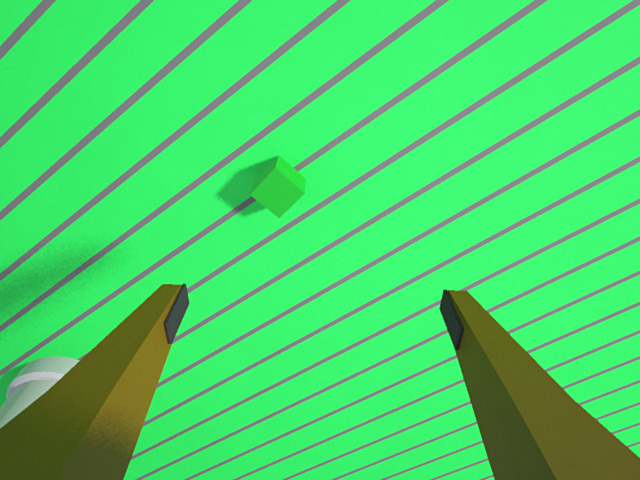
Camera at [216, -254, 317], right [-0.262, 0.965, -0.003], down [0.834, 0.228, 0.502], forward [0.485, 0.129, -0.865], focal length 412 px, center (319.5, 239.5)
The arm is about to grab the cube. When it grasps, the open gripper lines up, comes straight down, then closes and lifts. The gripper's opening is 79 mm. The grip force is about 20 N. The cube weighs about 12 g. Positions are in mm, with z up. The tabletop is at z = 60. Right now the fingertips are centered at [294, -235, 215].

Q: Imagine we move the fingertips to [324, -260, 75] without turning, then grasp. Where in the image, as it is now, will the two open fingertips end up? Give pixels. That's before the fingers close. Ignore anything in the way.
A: [204, 186] and [328, 188]

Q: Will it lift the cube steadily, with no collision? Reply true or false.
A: true

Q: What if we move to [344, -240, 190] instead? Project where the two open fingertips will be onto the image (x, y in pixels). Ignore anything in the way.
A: [179, 345] and [366, 349]

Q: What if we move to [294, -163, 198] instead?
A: [395, 306] and [607, 310]

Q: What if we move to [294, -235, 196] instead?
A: [203, 259] and [427, 264]

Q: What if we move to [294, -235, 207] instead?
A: [195, 278] and [434, 283]
